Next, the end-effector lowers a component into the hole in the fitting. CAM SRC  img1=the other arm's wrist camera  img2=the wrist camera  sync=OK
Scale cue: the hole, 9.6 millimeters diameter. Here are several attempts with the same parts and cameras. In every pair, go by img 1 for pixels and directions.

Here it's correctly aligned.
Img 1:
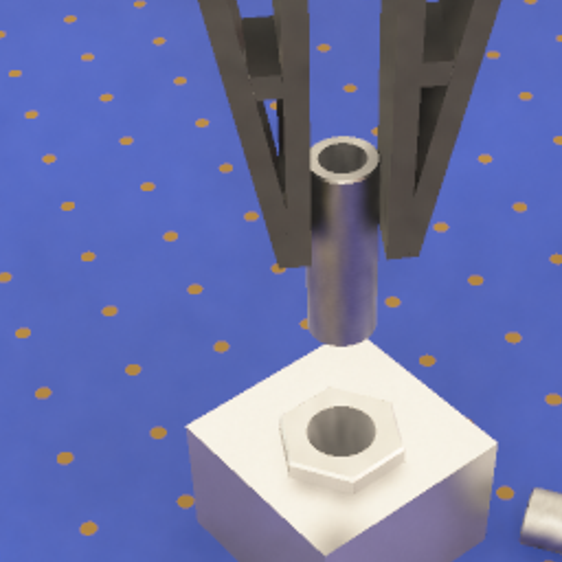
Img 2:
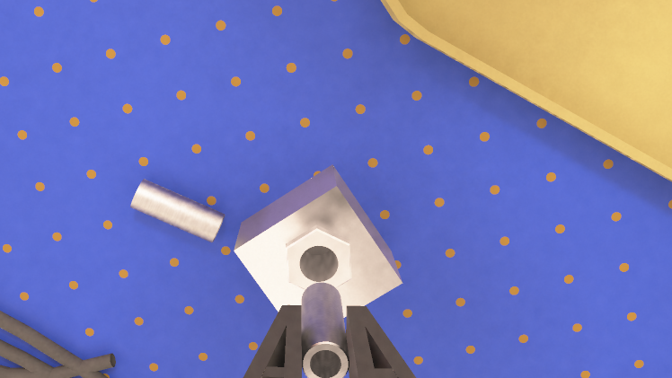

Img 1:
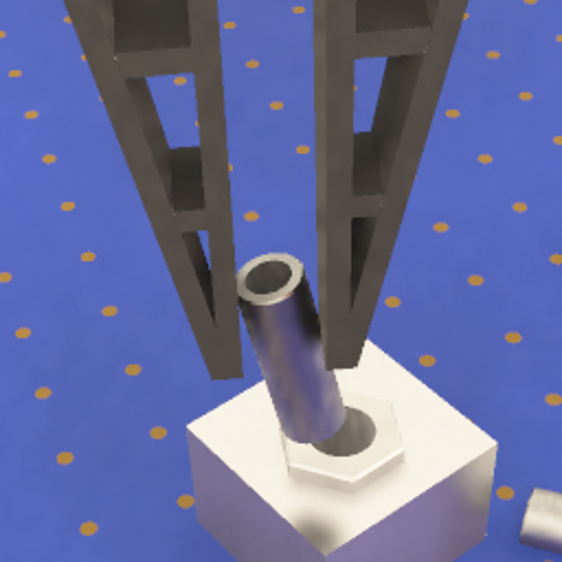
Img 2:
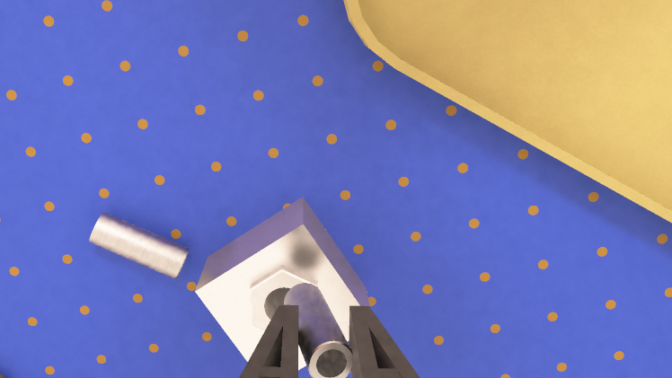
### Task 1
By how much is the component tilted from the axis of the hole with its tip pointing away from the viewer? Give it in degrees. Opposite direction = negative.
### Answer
1

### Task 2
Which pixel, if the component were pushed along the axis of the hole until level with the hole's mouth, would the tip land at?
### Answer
[313, 465]

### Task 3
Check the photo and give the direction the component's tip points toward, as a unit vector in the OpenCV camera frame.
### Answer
[0.25, 0.58, 0.78]

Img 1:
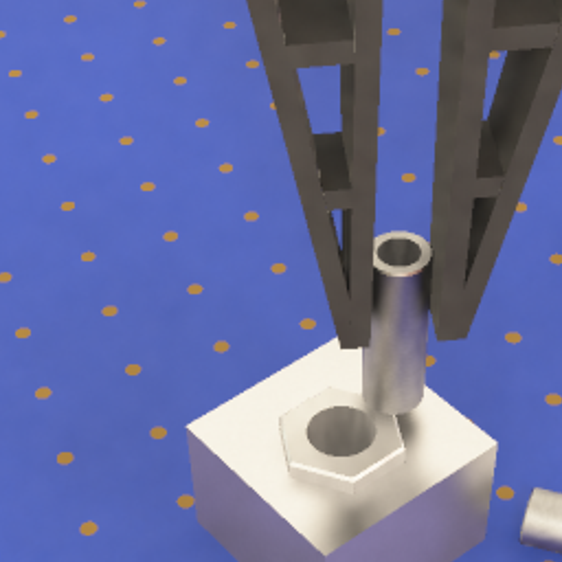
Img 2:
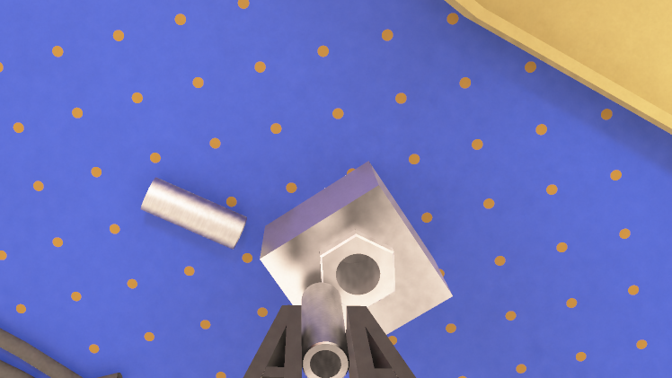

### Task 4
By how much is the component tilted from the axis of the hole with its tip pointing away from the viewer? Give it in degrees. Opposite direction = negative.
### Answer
0

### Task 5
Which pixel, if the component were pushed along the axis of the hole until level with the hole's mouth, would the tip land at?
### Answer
[392, 395]

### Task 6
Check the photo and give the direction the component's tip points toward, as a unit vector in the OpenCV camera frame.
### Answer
[0.05, 0.61, 0.79]

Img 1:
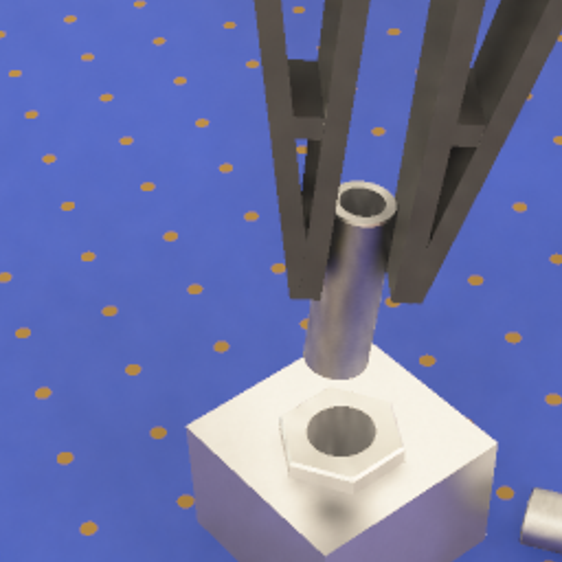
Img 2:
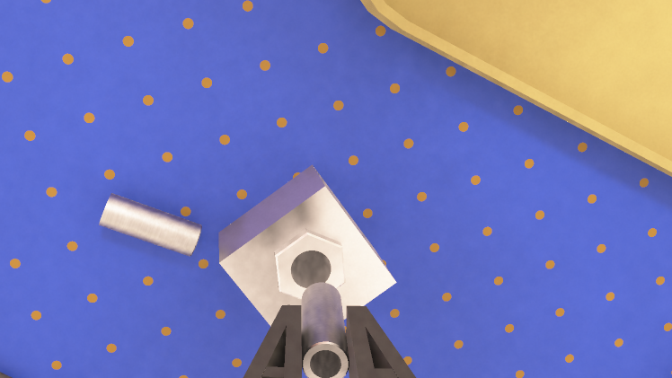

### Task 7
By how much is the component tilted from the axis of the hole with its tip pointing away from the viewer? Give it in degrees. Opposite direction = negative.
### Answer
-1

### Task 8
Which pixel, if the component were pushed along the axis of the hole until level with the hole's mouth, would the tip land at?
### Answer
[335, 419]

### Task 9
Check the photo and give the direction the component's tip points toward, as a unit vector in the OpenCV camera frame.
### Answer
[-0.08, 0.62, 0.78]

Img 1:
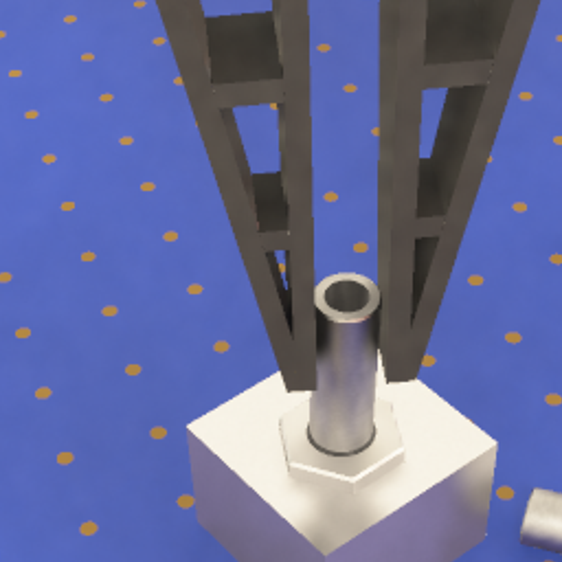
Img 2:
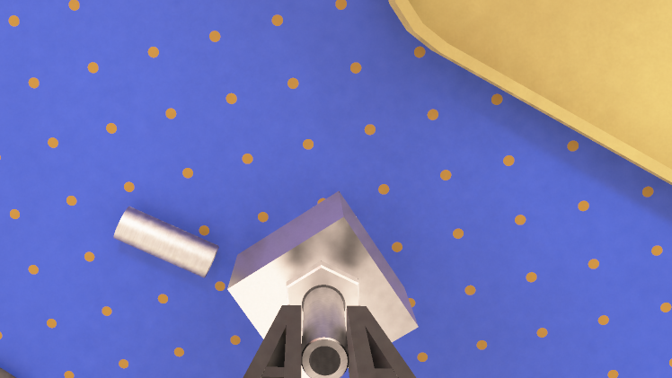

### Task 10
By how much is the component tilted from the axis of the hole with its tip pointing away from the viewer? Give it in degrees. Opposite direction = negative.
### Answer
3

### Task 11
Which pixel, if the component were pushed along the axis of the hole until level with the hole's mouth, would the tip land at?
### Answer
[341, 431]

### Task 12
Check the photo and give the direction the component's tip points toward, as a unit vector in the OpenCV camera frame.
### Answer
[0.02, 0.57, 0.82]
